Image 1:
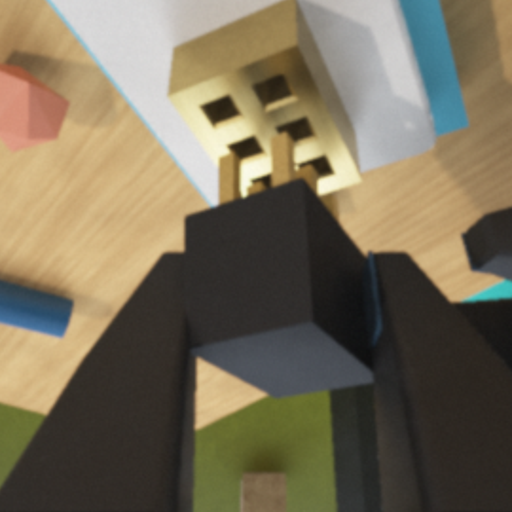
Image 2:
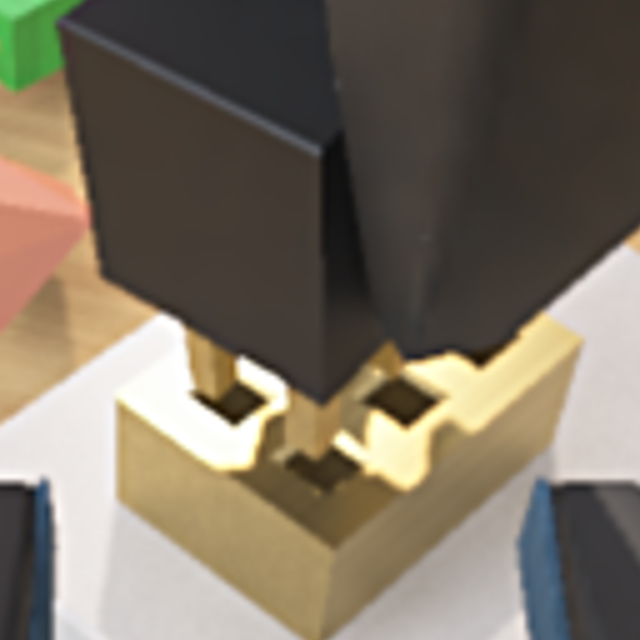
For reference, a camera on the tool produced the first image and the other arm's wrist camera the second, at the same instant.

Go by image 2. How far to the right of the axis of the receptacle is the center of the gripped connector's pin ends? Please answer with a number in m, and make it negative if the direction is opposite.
-0.0020
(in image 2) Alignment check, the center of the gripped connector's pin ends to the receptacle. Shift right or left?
Right
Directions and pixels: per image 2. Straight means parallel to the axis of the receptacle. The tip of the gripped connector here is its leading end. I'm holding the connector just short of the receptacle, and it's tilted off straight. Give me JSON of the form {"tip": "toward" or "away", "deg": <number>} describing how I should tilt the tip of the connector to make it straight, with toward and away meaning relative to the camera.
{"tip": "toward", "deg": 6}
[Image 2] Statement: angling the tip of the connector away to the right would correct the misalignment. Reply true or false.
false
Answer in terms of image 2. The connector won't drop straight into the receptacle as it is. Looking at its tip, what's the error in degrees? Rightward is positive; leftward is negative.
+6°
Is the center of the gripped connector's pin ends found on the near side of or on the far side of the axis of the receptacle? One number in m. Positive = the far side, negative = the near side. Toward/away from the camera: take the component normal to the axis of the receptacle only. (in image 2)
-0.0037
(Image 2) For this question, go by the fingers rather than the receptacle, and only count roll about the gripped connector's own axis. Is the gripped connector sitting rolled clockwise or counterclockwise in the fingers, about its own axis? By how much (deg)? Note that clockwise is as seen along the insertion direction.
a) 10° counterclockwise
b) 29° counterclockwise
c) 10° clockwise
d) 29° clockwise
b
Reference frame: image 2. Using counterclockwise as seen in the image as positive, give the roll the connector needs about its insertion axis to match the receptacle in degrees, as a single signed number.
-3
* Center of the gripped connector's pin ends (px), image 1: (281, 179)
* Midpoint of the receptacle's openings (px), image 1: (271, 142)
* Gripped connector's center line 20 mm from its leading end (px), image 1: (285, 260)
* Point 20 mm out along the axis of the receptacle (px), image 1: (272, 212)
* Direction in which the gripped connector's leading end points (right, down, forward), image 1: [-0.02, -0.91, 0.41]
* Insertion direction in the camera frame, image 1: [0.01, -0.85, 0.53]
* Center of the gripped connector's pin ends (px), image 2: (340, 331)
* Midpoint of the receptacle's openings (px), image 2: (355, 365)
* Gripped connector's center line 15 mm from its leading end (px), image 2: (340, 217)
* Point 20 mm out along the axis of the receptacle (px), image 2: (380, 209)
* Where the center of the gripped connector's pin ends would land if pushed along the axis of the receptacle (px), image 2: (332, 388)
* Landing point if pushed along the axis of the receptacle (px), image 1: (280, 154)
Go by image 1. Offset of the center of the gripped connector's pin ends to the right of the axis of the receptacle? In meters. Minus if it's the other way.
0.0020
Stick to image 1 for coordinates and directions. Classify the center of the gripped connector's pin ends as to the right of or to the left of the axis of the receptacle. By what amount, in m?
0.0020 m right
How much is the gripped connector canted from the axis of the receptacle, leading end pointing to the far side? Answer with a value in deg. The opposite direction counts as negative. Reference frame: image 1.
-8
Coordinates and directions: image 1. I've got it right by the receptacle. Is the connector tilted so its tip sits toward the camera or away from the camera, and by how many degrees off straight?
Tip toward the camera, 8°
